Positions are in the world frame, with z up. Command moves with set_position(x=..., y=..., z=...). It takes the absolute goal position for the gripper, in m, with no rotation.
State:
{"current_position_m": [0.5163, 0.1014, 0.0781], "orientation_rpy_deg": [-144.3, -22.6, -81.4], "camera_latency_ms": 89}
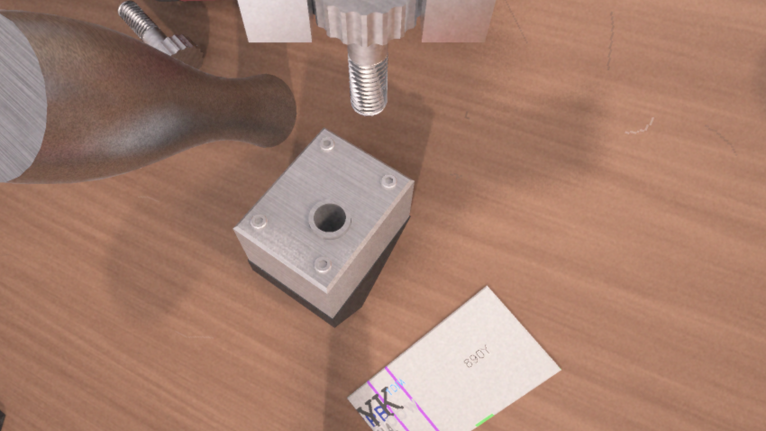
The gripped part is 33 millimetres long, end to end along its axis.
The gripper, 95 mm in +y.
set_position(x=0.5163, y=0.1964, z=0.0781)
